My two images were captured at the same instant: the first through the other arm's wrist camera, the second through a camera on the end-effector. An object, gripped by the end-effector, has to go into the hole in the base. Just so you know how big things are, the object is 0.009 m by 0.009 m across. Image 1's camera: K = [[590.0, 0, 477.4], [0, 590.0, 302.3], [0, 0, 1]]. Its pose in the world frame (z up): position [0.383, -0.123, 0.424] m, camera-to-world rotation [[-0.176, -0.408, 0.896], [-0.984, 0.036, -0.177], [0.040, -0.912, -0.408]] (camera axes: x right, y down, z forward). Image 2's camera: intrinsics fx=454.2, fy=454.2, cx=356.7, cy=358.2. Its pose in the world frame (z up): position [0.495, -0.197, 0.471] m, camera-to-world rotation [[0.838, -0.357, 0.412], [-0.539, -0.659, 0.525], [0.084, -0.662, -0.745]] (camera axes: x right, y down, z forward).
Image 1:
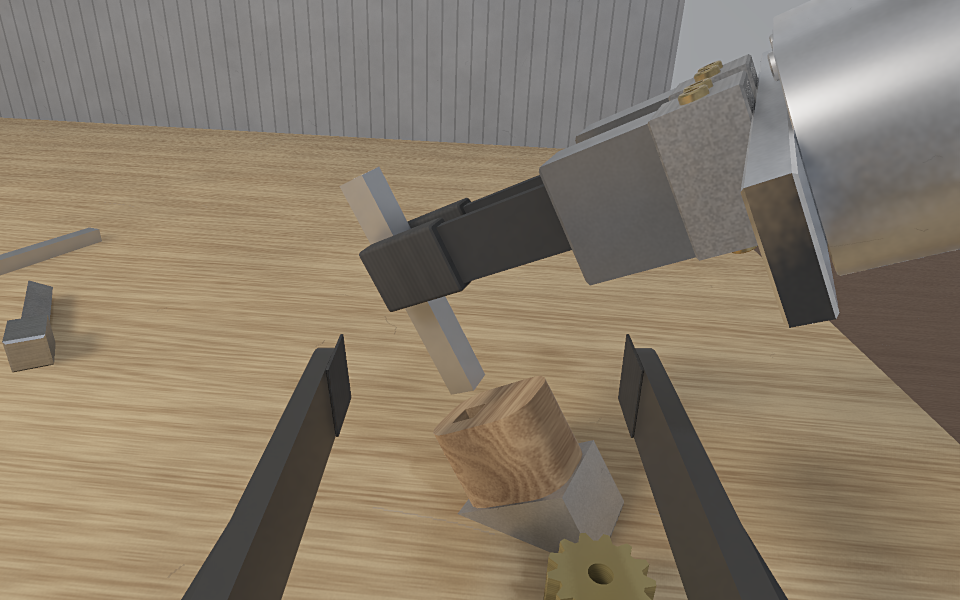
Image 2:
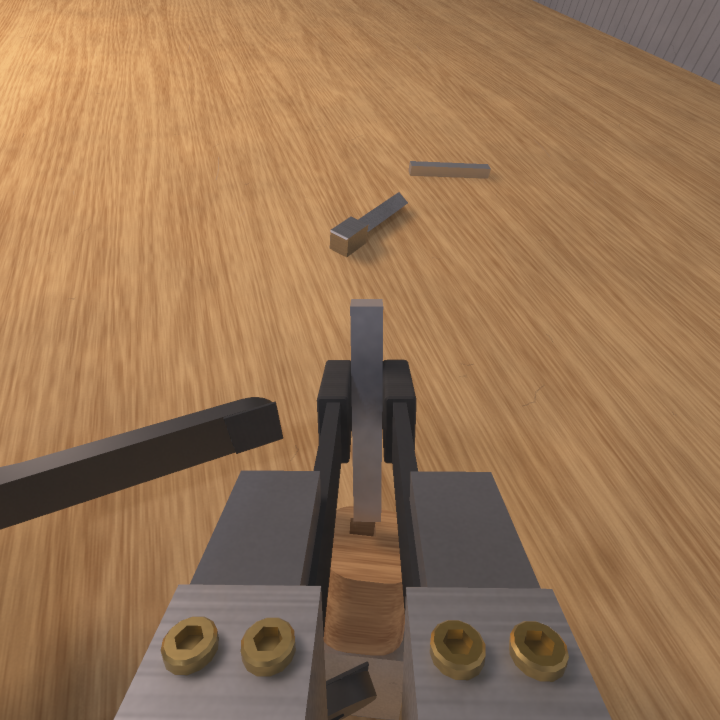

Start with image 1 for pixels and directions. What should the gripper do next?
Tilt the object's back end 9° away from the camera, pivoting on its tip. Shift the object 4.1 mm left and 2.8 mm away from the camera. Then guide it straight in.
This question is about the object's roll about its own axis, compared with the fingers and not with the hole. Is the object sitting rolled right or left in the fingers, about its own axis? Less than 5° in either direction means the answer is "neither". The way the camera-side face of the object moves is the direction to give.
neither
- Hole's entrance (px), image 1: [469, 413]
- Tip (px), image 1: [468, 384]
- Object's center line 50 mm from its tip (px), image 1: [395, 245]
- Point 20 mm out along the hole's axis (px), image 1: [440, 359]
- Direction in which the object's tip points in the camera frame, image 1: [0.43, 0.86, 0.28]
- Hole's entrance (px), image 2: [363, 527]
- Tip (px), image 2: [367, 512]
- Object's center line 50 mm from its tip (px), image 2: [367, 376]
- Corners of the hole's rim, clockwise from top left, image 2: [350, 517], [375, 520], [376, 536], [349, 533]
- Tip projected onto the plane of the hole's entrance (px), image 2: [364, 536]
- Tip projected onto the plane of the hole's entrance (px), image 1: [481, 409]
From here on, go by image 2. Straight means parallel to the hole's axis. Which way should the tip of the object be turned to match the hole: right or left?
Left
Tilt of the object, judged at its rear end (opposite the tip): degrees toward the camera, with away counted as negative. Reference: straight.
6°
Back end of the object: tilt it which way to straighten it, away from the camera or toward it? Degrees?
Away from the camera, 6°
